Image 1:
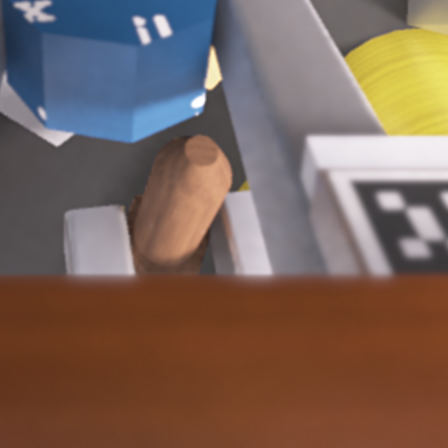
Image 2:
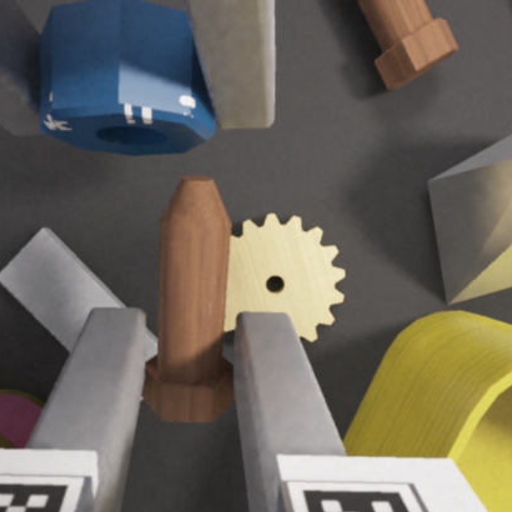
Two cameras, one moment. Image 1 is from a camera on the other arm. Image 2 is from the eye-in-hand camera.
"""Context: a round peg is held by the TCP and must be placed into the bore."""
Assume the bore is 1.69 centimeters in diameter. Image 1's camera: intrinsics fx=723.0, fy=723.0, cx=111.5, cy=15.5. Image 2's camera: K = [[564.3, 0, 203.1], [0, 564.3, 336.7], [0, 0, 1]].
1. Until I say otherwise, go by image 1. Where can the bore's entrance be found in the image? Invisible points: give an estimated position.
(117, 81)
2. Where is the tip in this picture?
(201, 150)
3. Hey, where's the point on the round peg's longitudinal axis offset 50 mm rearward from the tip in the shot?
(163, 238)
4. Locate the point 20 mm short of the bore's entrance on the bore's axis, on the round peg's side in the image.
(114, 156)
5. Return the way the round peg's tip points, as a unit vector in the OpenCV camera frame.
[0.09, -0.59, -0.80]
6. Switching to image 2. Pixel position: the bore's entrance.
(132, 136)
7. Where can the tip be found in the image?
(197, 178)
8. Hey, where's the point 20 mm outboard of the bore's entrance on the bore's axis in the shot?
(130, 223)
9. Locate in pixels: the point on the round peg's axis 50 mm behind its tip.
(189, 377)
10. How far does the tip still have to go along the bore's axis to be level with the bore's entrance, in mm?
10.9 mm
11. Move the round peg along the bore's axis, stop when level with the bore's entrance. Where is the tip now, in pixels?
(198, 126)
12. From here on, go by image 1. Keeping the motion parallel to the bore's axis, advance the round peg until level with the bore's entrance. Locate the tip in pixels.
(207, 107)
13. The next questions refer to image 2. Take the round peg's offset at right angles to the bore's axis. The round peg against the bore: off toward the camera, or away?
toward the camera
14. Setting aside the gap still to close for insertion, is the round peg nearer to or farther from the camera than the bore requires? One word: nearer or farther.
nearer
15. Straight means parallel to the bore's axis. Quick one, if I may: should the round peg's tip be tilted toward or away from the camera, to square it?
Away
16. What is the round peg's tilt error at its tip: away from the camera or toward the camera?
The tip is off by 21° toward the camera.
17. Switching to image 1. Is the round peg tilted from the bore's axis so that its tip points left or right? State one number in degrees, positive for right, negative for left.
6
